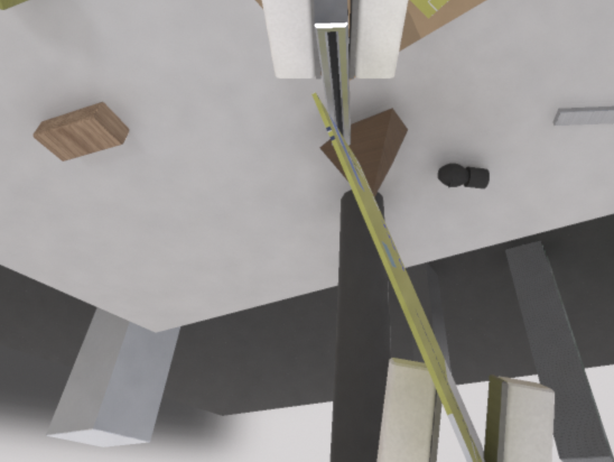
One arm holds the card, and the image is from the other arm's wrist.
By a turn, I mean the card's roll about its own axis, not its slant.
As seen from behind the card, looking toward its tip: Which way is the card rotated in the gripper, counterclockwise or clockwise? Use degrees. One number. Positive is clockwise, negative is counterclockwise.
-11

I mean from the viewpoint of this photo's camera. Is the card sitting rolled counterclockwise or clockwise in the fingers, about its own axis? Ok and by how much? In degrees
Counterclockwise, 11 deg

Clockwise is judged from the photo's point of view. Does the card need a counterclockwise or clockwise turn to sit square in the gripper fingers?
Clockwise

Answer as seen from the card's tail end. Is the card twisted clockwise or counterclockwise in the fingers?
Counterclockwise
